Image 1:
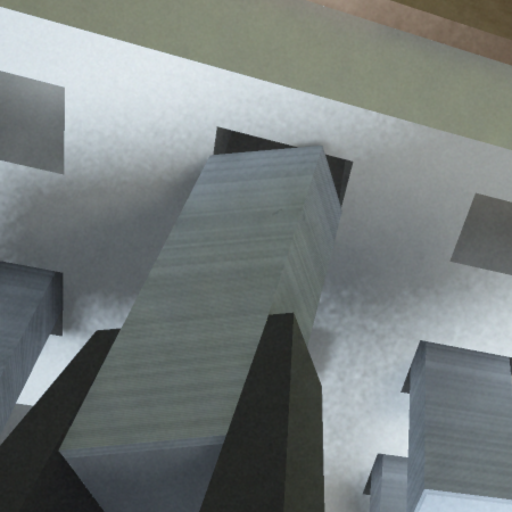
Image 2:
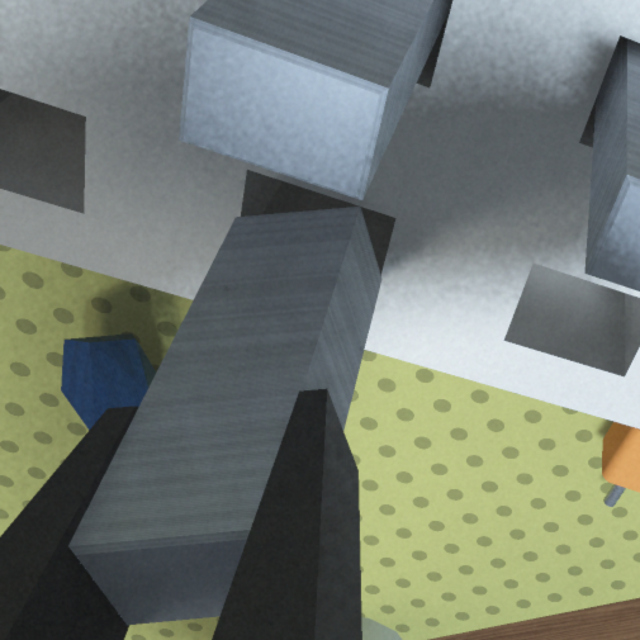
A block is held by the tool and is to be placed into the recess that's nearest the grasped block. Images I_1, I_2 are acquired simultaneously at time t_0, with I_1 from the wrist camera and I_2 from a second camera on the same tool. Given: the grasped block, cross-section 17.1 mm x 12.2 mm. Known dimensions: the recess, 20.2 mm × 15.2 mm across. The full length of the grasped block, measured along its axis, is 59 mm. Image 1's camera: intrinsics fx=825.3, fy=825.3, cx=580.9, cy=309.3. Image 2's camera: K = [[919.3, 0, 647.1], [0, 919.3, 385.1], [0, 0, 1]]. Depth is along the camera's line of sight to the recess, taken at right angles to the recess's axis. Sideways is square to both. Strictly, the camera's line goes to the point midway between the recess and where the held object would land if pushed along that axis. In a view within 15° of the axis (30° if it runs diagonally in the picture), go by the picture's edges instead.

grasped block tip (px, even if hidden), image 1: (279, 182)
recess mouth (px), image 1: (279, 184)
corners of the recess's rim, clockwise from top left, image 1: (216, 126), (353, 161), (334, 235), (205, 206)
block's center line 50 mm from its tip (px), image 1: (189, 421)
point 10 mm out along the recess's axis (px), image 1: (270, 221)
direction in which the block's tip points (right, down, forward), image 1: [-0.07, -0.66, 0.75]
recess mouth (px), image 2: (314, 239)
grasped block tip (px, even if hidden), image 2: (312, 246)
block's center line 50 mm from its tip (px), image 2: (213, 513)
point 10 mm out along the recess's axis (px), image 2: (294, 277)
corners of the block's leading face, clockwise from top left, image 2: (242, 218), (357, 208), (377, 273), (268, 283)
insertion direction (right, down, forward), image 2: [-0.02, -0.64, 0.77]
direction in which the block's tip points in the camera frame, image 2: [-0.07, -0.66, 0.75]
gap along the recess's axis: 0.7 mm
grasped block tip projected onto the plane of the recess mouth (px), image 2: (313, 244)
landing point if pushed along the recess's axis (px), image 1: (279, 179)
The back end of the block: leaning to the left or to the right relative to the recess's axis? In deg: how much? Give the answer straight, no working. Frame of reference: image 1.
left, 4°
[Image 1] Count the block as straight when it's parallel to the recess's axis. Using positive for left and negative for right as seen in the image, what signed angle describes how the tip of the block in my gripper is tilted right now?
-4°
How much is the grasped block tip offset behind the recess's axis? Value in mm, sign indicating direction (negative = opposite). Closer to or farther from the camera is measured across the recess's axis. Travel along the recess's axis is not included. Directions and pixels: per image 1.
-0.9
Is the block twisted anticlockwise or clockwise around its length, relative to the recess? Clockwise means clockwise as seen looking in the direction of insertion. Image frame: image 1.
anticlockwise
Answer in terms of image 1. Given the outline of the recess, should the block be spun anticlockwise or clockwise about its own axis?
clockwise
